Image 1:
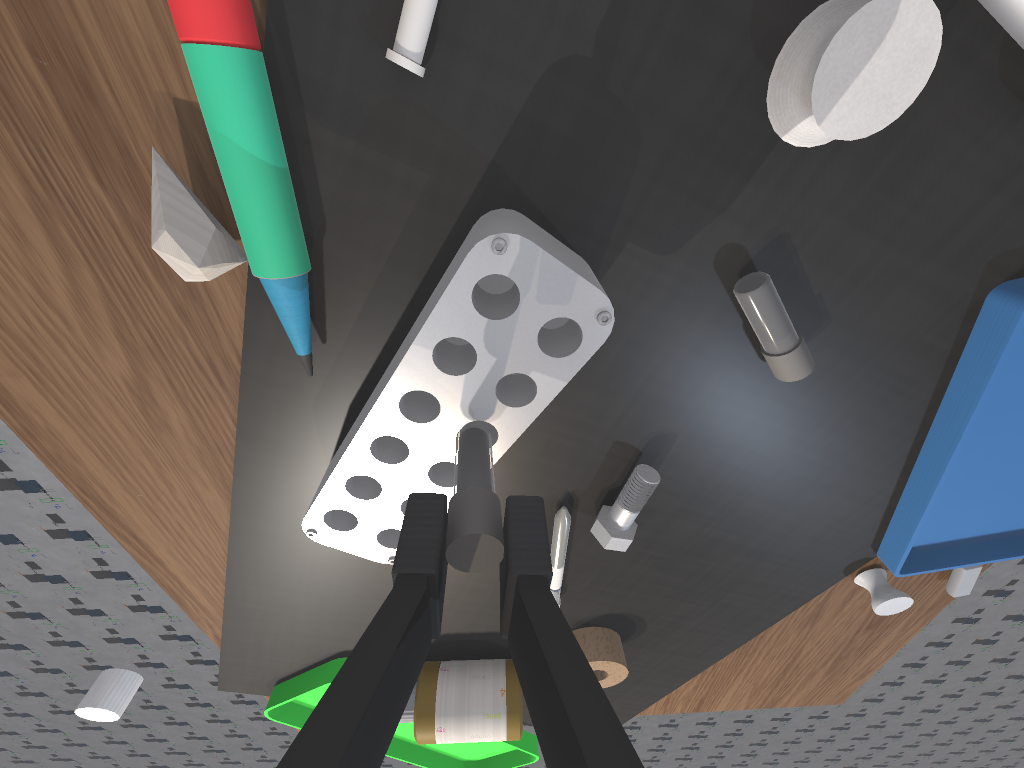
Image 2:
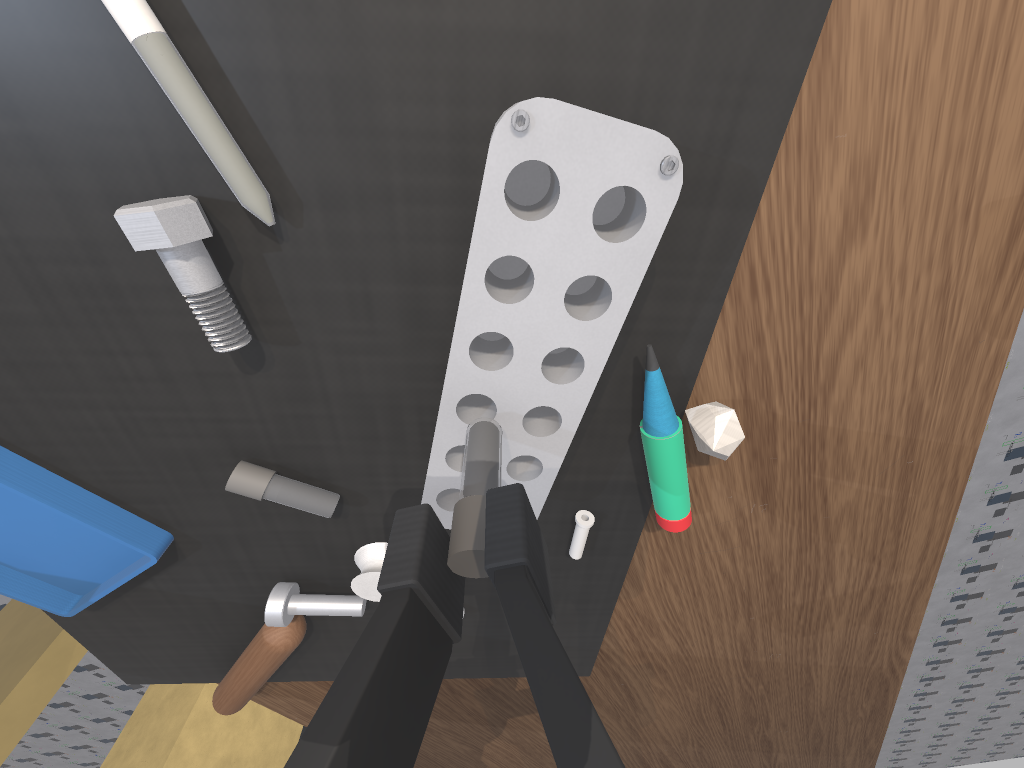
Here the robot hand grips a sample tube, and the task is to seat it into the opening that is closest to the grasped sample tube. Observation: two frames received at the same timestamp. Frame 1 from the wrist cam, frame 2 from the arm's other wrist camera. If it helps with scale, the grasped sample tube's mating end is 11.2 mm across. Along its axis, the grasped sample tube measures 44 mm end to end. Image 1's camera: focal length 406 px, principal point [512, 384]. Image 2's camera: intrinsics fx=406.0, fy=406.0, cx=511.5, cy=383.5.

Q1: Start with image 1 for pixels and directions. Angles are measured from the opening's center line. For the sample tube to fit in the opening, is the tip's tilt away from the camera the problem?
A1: Yes

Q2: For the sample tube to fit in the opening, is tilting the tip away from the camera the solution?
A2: No

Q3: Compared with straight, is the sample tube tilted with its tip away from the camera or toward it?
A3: It's tilted with its tip away from the camera.

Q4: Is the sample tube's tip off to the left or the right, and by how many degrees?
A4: The left, 2.8°

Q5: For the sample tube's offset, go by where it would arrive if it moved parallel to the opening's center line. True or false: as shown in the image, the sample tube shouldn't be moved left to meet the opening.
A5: True

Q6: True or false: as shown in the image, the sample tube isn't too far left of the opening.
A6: False

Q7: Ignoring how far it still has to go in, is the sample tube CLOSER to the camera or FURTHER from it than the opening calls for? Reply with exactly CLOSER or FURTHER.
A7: CLOSER
